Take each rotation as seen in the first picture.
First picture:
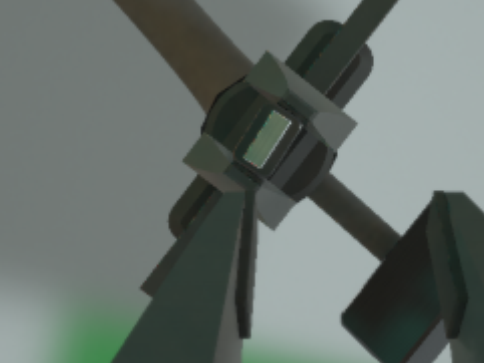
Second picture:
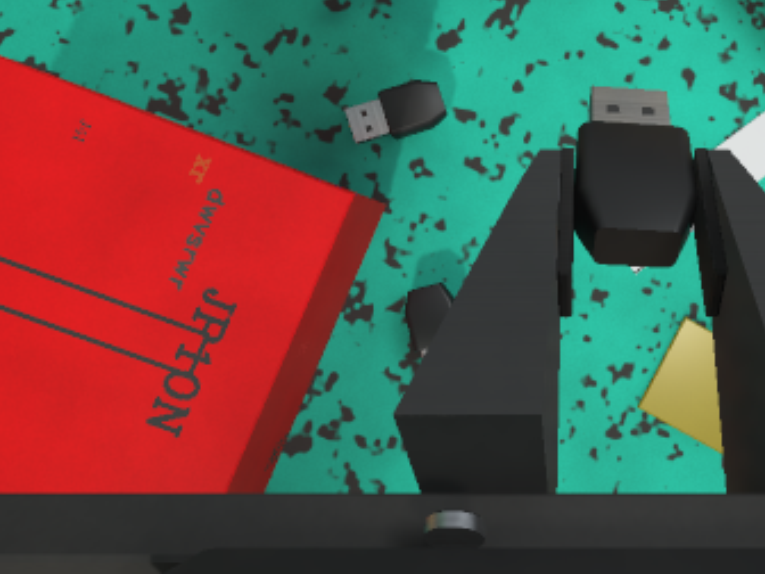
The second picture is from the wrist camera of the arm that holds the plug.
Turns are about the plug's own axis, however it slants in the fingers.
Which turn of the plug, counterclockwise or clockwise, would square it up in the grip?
clockwise
